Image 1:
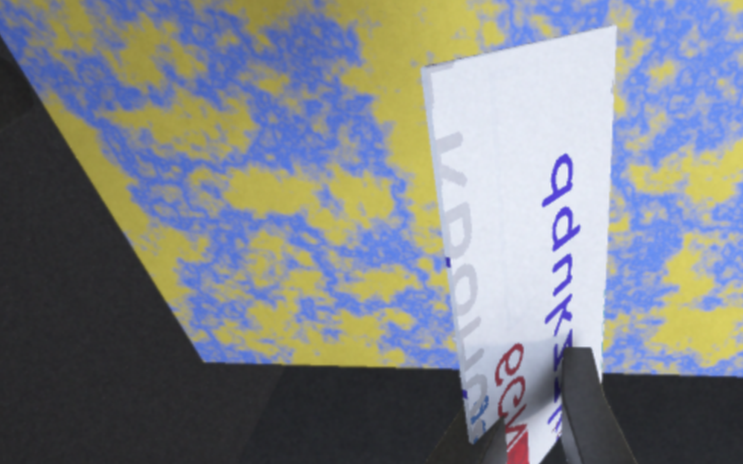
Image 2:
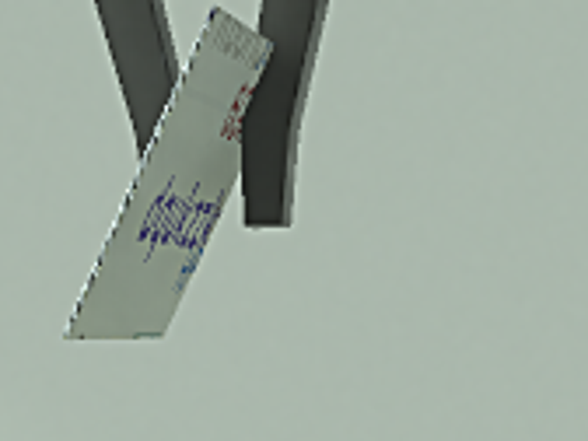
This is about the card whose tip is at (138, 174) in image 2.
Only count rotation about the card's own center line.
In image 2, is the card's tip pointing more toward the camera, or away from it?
toward

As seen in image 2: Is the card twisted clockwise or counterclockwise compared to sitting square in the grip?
clockwise
